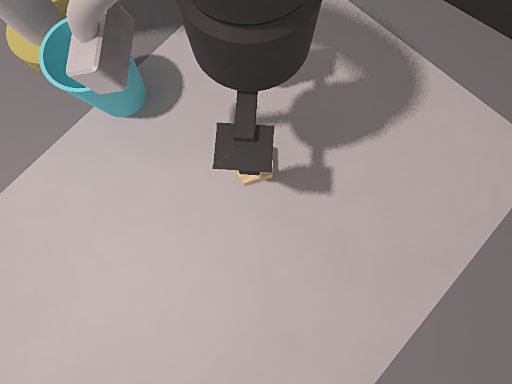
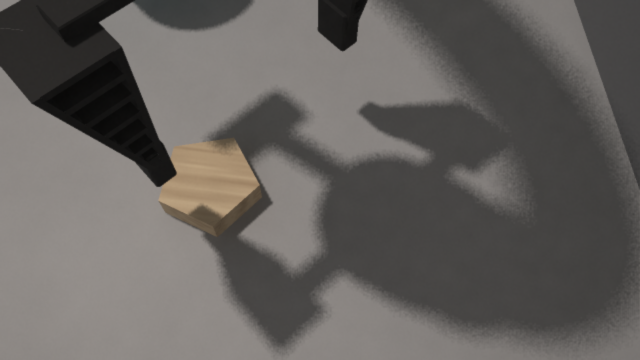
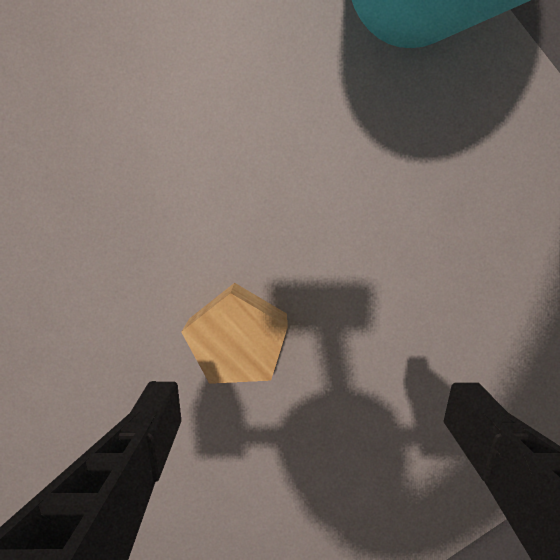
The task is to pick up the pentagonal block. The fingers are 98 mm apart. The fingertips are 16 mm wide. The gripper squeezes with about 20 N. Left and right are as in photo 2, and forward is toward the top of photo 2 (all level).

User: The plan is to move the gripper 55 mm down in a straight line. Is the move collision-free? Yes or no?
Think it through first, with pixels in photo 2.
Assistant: Path of the gripper's tip: (252, 97) to (261, 154)
Height above the table: 54 mm to 0 mm
After 40 mm, a finger hits the pentagonal block at (159, 196).
Answer: No
